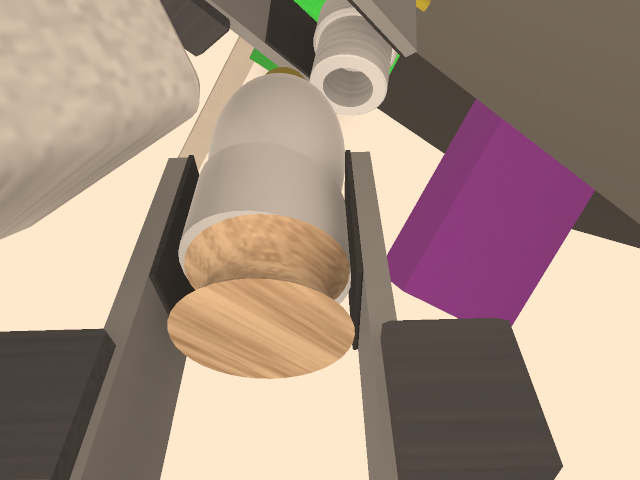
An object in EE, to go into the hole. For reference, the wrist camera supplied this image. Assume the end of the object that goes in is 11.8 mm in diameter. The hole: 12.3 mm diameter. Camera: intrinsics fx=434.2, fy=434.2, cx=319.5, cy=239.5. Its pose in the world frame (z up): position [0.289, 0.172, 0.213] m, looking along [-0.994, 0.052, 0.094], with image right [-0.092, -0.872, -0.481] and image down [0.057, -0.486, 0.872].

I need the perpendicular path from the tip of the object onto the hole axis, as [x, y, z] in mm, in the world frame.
[-0.1, -14.2, -5.4]
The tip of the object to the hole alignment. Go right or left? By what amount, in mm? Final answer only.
Right, 15.0 mm
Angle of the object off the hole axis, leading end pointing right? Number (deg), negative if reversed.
-7
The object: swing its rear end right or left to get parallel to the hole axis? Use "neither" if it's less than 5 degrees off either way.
Left
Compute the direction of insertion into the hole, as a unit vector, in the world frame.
[-0.52, 0.31, -0.80]
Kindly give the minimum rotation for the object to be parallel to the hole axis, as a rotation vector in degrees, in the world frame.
[-9, -17, -1]
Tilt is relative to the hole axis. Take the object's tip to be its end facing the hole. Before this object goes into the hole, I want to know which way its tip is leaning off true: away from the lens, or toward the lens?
Away from the lens
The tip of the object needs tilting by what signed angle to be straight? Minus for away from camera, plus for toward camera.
+18°
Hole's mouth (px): [347, 88]
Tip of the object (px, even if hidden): [284, 89]
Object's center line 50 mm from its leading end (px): [271, 236]
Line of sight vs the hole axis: 44 degrees
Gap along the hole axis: 2.8 mm
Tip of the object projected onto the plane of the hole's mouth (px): [286, 81]
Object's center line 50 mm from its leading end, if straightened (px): [232, 277]
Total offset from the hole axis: 15.2 mm
